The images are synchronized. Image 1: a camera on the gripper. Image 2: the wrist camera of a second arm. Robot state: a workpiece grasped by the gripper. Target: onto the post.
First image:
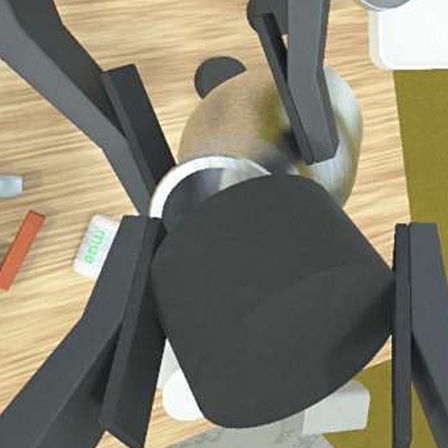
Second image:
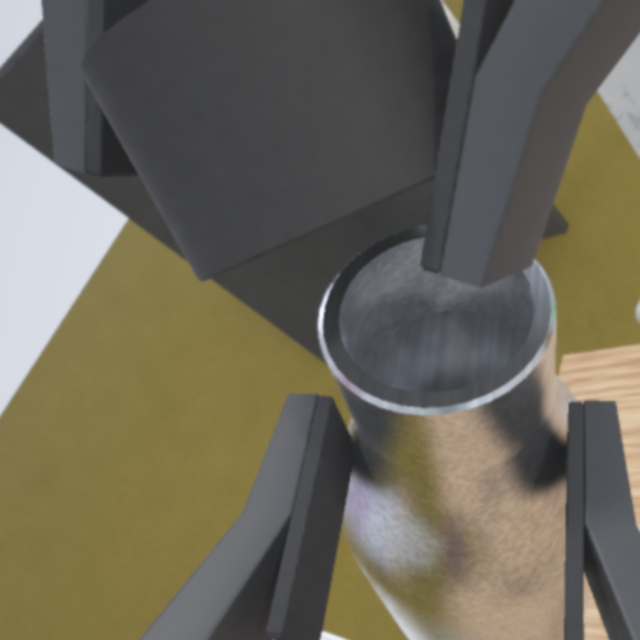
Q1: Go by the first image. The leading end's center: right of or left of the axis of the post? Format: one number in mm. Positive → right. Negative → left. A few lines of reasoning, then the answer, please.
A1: Leading end at (248, 254), post at (221, 226)
Gap along the axis ≈ 12.7 mm
Pushed straight on, it lands at (262, 228)
Its miss has a component of 41.5 px right
Scale that way ≈ 5.4 px/mm
Offset = 41.5 / 5.4 = 7.7 mm
Final answer: 7.7
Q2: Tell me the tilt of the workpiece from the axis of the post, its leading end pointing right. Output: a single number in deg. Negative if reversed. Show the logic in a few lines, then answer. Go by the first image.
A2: Leading end at (248, 254)
20 mm back along its center line: (306, 348)
If it were straight, that would be at (216, 312)
The difference has a component of 80.3 px right
At about 7.16 px/mm, that's 80.3 / 7.16 = 11.2 mm
Its rear end leans asin(11.2 / 20) = 34° that way, so its leading end points left
Final answer: -34
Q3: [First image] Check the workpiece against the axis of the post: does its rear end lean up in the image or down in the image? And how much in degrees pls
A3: down, 24°
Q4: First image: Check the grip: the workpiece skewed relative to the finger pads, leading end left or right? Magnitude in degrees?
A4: left, 33°
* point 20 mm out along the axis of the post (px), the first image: (188, 271)
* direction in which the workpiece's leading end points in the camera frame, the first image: [-0.50, -0.59, 0.64]
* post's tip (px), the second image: (436, 308)
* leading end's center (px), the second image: (354, 213)
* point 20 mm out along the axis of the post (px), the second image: (409, 177)
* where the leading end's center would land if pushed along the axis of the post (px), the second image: (377, 290)
